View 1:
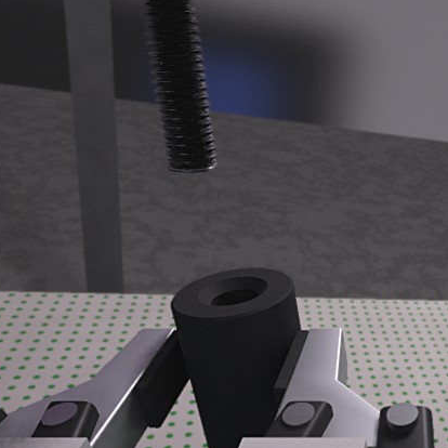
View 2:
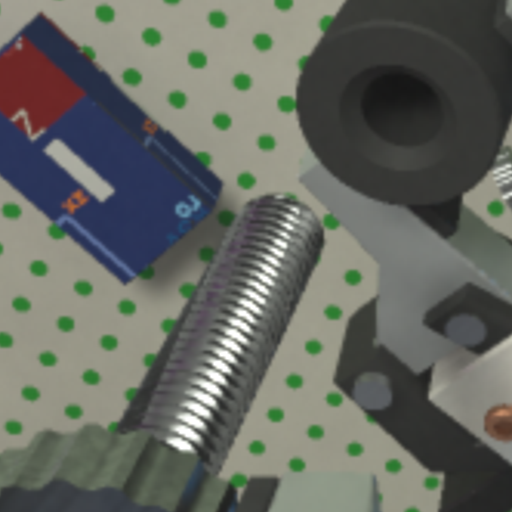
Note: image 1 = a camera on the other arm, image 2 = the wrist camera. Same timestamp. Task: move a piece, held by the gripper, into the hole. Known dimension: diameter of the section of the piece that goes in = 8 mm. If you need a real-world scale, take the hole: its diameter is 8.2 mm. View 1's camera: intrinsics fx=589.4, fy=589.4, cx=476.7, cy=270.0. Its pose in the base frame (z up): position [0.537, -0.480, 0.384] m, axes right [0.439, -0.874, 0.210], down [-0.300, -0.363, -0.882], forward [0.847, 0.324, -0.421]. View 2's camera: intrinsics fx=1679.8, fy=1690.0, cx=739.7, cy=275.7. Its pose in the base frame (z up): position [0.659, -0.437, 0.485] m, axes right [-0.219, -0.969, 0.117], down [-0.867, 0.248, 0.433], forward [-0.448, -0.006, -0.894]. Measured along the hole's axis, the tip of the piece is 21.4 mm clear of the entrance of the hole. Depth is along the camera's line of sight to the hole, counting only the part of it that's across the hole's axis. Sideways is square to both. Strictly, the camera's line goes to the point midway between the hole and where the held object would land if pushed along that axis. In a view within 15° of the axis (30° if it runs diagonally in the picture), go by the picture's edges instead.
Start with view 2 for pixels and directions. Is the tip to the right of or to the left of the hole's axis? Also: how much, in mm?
left, 4.4 mm
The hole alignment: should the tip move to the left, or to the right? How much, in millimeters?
right, 4.4 mm
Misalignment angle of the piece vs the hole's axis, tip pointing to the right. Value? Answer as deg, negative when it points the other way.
-1
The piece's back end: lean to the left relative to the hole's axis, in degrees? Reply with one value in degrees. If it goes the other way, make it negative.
-1
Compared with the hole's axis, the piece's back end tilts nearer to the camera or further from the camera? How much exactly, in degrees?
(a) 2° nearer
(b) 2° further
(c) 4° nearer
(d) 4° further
c
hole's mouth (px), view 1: [233, 290]
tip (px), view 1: [193, 168]
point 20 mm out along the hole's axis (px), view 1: [210, 181]
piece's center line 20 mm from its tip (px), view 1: [174, 40]
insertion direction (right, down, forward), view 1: [0.02, 0.91, 0.41]
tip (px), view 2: [280, 231]
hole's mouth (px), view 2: [398, 118]
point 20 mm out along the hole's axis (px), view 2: [342, 226]
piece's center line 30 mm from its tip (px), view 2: [175, 436]
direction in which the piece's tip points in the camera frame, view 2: [0.02, -0.51, 0.86]
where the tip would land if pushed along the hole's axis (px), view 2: [346, 115]
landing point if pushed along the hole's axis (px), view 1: [219, 282]
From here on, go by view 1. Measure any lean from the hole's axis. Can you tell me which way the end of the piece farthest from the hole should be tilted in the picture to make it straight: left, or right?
Left
